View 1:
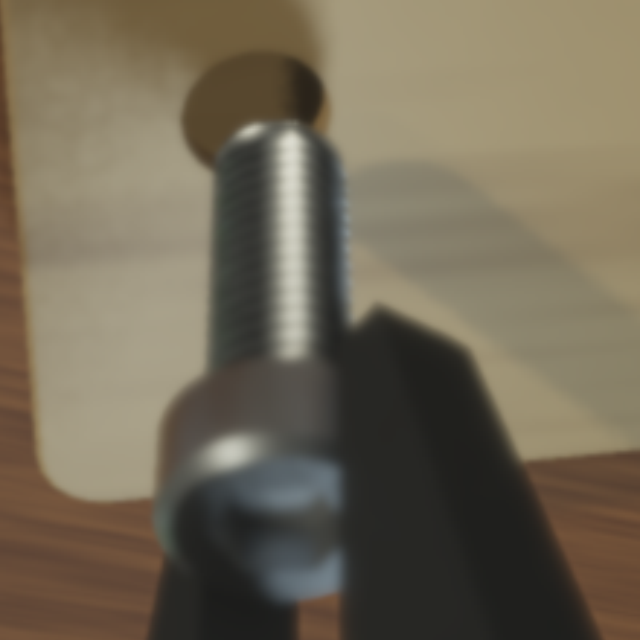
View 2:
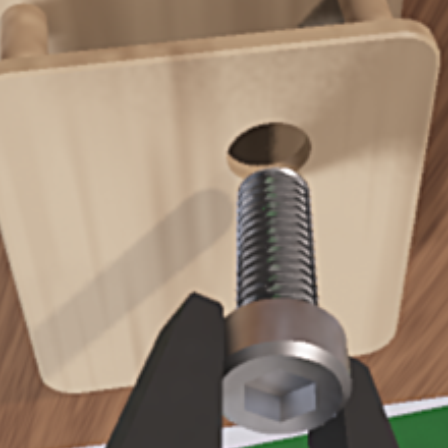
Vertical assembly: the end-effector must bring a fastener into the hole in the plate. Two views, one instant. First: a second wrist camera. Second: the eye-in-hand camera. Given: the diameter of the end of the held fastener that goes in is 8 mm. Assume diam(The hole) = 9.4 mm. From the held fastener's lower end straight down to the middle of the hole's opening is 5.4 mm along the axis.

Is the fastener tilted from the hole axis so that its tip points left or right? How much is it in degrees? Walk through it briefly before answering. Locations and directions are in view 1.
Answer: Tip at (279, 168)
20 mm back along its center line: (280, 422)
If it were straight, that would be at (336, 378)
The difference has a component of 66.2 px left
At about 19.65 px/mm, that's 66.2 / 19.65 = 3.4 mm
Its rear end leans asin(3.4 / 20) = 10° that way, so its tip points right
Final answer: 10° right
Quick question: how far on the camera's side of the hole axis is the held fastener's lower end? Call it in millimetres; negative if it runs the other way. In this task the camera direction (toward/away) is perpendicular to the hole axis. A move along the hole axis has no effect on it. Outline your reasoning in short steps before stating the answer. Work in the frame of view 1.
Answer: View 1: tip at (279, 168), hole at (256, 117)
View 2: tip at (273, 193), hole at (269, 153)
Let g be the gap along the axis, d the offset away from view 1's camera, and s the offset to the right in view 1
s ≈ 0.5 mm
In view 1 it looks 3.3 mm out along the axis: 0.53 g + 0.85 d = 3.3
In view 2 it looks 4.3 mm out along the axis: 0.73 g + 0.04 d + 0.68 s = 4.3
Solving: g = 5.4 mm, d = 0.5 mm
Final answer: -0.5
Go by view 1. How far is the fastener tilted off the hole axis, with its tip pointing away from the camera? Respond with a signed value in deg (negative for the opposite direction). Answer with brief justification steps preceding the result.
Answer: Tip at (279, 168)
20 mm back along its center line: (280, 422)
If it were straight, that would be at (336, 378)
The difference has a component of 32.7 px farther from the camera
At about 15.16 px/mm, that's 32.7 / 15.16 = 2.2 mm
Its rear end leans asin(2.2 / 20) = 6° that way, so its tip points closer to the camera
Final answer: -6
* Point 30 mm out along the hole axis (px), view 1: (340, 432)
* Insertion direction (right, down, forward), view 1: [-0.15, -0.51, 0.85]
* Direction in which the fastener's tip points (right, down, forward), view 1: [-0.01, -0.63, 0.78]
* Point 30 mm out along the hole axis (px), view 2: (323, 390)
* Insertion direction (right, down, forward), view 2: [-0.15, -0.72, 0.67]
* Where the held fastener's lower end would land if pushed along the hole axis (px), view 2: (265, 157)
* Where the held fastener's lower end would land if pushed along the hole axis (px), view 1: (266, 122)
